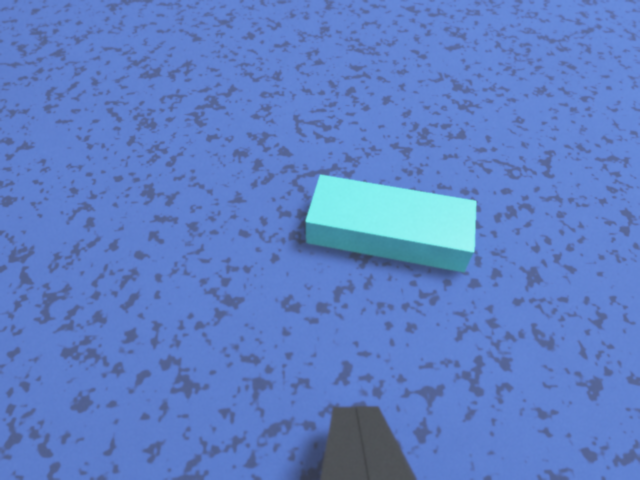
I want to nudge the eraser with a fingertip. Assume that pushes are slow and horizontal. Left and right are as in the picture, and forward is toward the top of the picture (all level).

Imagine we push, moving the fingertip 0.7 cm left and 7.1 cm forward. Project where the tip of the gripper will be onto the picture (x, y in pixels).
[324, 201]

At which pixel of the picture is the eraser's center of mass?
[390, 222]

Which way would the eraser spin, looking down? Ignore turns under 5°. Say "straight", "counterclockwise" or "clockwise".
clockwise
